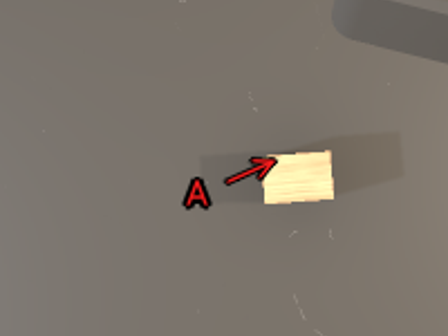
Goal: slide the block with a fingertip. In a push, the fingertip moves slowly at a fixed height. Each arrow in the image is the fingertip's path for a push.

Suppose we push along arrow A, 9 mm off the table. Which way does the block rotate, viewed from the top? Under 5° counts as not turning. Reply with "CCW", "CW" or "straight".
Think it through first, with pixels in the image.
The push goes from (227, 181) to (272, 161).
In the image, it goes mostly right.
The center of mass is at (297, 177).
The push's line passes above the center of mass.
Pushing right, above the center of mass, turns it clockwise.
Answer: CW
